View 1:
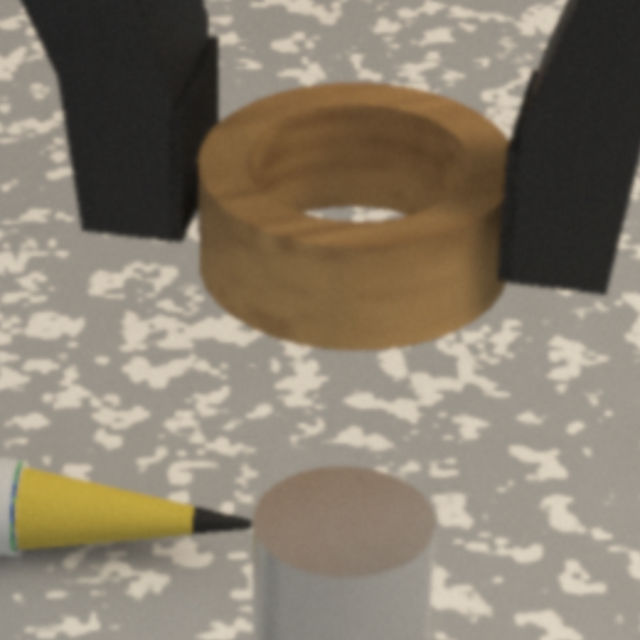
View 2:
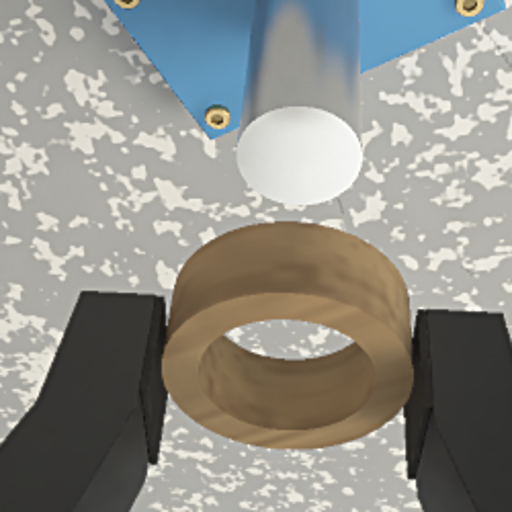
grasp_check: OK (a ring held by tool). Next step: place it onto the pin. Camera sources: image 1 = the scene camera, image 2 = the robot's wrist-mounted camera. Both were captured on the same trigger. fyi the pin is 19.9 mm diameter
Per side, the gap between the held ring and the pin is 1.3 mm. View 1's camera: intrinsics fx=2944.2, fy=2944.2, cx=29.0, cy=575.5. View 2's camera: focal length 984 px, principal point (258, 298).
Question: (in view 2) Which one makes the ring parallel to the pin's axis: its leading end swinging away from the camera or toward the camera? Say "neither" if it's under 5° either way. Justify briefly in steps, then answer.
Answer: If it were straight, the ring would be seen about 48° from end-on
It's seen about 48° from end-on
Its tail end leans 48 - 48 = 0°
Answer: neither
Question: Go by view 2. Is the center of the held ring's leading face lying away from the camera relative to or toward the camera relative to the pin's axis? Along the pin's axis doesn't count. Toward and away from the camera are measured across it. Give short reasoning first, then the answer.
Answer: View 2: leading end at (290, 306), pin at (298, 158)
View 1: leading end at (353, 265), pin at (344, 520)
Let g be the gap along the axis, d the offset away from view 2's camera, and s the offset to the right in view 2
s ≈ -0.1 mm
In view 2 it looks 19.8 mm out along the axis: 0.63 g + 0.78 d = 19.8
In view 1 it looks 26.3 mm out along the axis: 0.79 g - 0.6 d - 0.11 s = 26.3
Solving: g = 32.6 mm, d = -0.9 mm
Answer: Toward
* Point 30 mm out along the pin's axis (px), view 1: (352, 291)
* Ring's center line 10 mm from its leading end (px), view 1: (356, 181)
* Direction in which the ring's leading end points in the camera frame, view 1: [0.04, 0.78, 0.63]
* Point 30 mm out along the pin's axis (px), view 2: (291, 297)
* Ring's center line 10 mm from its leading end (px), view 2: (287, 364)
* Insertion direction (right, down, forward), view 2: [0.06, -0.73, 0.68]
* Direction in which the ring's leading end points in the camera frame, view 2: [0.06, -0.73, 0.68]
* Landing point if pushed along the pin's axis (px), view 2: (298, 153)
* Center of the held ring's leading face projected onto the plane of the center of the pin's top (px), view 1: (344, 515)
